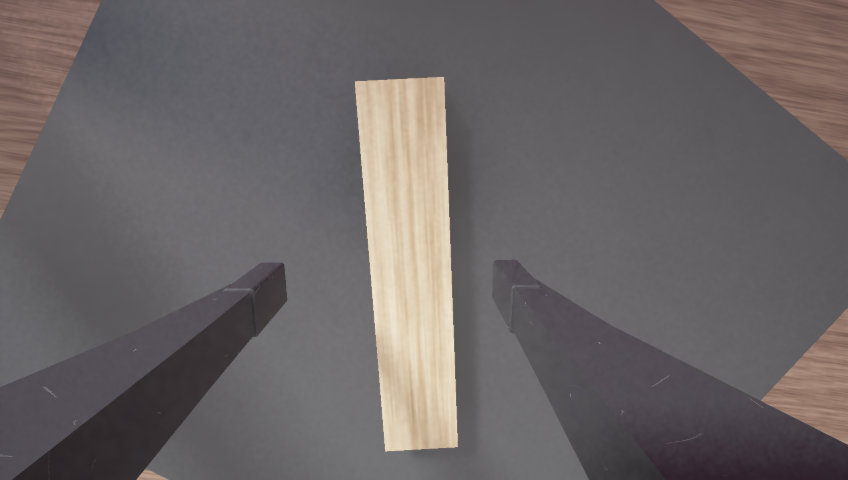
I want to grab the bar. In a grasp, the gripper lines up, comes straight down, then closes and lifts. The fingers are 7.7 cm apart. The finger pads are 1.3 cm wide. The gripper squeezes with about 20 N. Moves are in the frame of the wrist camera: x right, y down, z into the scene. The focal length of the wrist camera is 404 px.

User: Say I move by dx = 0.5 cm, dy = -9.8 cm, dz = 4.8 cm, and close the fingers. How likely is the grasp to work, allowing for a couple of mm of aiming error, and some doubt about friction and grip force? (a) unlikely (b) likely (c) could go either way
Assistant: c

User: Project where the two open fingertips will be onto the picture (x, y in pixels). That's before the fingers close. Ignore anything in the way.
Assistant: (329, 73) and (486, 72)
